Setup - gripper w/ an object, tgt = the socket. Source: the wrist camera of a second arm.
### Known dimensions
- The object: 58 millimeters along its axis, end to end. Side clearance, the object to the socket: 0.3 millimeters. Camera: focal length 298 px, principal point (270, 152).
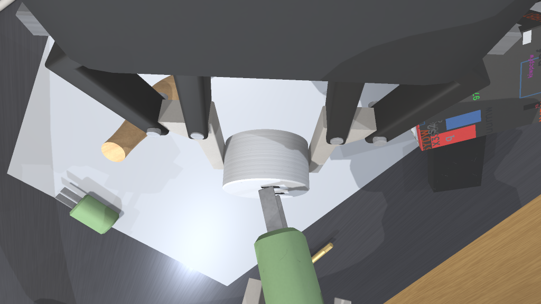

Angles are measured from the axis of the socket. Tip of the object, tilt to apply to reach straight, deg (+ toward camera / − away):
9°
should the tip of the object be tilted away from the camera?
no
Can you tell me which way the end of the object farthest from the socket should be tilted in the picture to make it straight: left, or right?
Left
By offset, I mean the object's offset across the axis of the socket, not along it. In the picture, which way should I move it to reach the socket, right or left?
right
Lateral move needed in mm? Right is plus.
1.8 mm
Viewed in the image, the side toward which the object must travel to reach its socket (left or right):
Right
